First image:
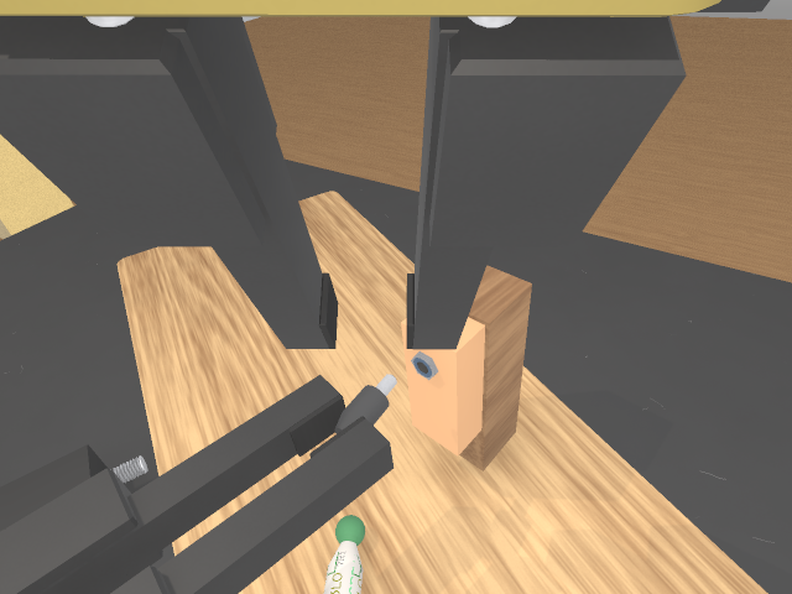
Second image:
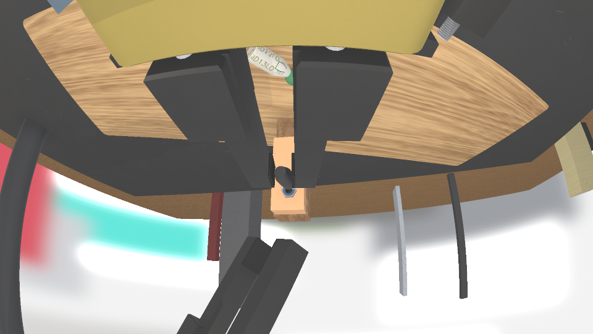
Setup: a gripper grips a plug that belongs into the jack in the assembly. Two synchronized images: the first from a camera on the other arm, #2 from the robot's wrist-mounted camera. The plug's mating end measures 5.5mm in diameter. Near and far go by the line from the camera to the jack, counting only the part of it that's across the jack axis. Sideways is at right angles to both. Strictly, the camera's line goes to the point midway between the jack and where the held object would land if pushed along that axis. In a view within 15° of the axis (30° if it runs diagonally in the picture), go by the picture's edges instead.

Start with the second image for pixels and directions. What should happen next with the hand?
Tilt the plug's back end 7° right and 4° towards the camera, pivoting on its tip. Shift the plug 4.8 mm left and 2.9 mm away from the camera. Then guide it straight in.
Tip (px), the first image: (392, 378)
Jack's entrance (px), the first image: (422, 367)
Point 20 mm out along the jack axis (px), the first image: (389, 398)
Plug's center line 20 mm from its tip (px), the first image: (362, 413)
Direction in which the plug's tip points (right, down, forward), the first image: [0.56, -0.57, 0.60]
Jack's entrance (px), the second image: (288, 190)
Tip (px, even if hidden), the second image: (293, 186)
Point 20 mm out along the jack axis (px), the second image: (284, 182)
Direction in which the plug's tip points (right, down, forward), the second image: [0.27, 0.37, 0.89]
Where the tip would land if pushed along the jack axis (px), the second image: (295, 190)
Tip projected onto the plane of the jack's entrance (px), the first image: (412, 360)
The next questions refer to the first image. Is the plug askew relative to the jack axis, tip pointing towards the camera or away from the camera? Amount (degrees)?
Away, 4°
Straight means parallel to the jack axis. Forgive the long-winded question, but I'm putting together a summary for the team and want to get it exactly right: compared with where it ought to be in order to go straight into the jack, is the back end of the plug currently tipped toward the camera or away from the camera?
Toward
